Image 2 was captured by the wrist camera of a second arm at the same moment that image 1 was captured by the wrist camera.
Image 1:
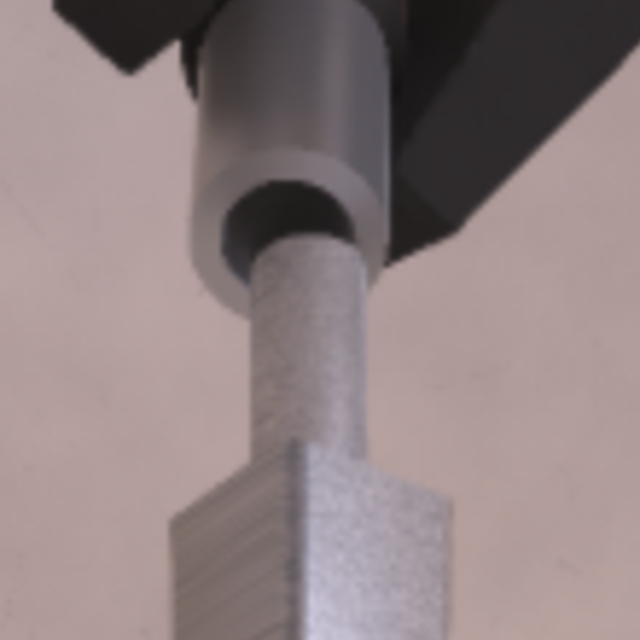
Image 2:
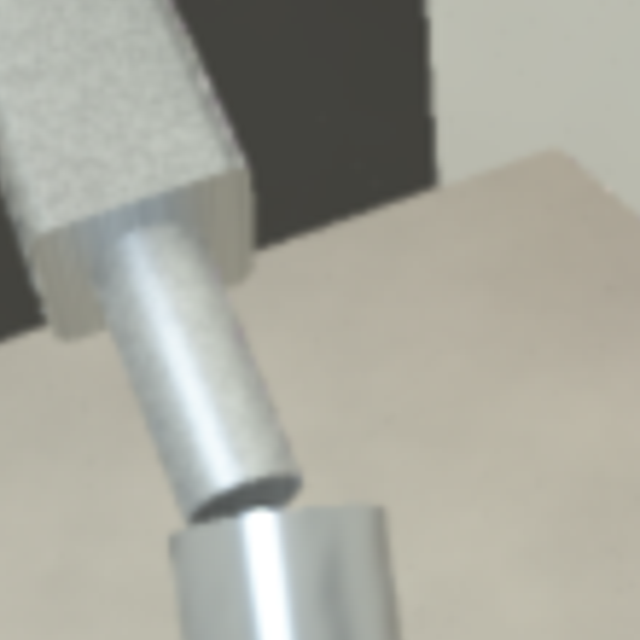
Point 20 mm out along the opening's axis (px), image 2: (234, 200)
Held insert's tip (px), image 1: (308, 268)
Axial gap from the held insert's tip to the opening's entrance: 1 mm
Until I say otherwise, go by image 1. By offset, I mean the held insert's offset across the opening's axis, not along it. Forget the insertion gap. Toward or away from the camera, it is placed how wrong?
Too far away from the camera
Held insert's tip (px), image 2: (245, 505)
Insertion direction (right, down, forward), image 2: [0.13, 0.99, 0.02]
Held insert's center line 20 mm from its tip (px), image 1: (309, 546)
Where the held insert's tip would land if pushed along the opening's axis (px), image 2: (248, 527)
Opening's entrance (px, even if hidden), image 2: (276, 524)
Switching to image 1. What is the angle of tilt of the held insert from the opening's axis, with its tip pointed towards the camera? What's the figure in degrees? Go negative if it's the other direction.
19
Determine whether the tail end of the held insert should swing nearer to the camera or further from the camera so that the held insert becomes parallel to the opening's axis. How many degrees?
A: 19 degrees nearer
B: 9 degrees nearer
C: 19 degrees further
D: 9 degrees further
A
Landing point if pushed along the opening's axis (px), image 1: (309, 255)
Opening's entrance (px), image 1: (288, 242)
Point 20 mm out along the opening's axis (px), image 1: (280, 451)
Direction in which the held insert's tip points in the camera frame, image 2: [0.36, 0.91, -0.22]
